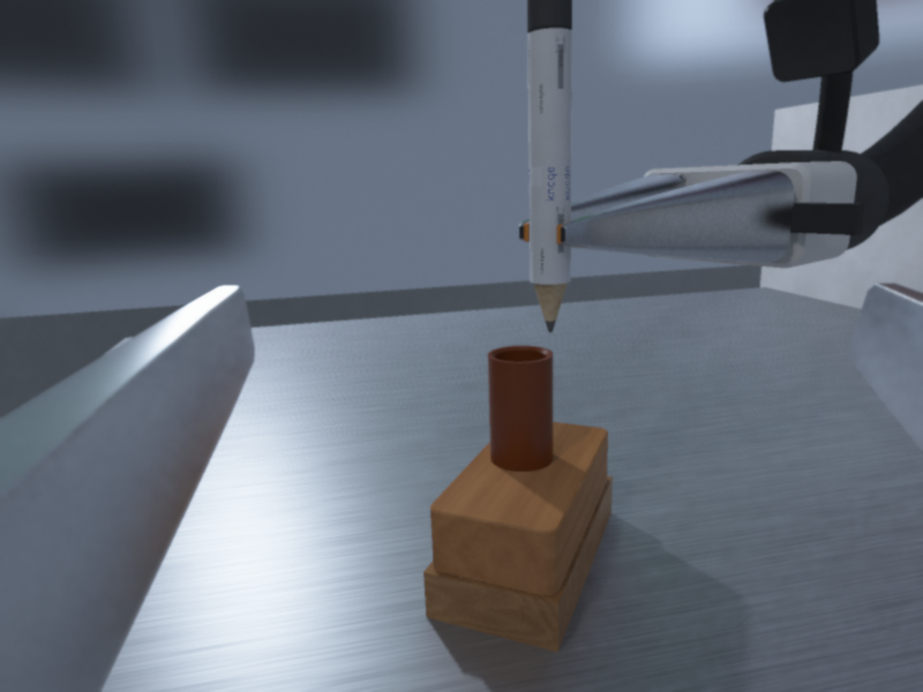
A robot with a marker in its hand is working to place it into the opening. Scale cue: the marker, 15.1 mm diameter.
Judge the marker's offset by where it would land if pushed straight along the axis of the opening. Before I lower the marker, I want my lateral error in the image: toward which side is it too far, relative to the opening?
The right.
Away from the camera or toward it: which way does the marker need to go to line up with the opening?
away
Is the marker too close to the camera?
Yes.
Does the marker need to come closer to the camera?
No.
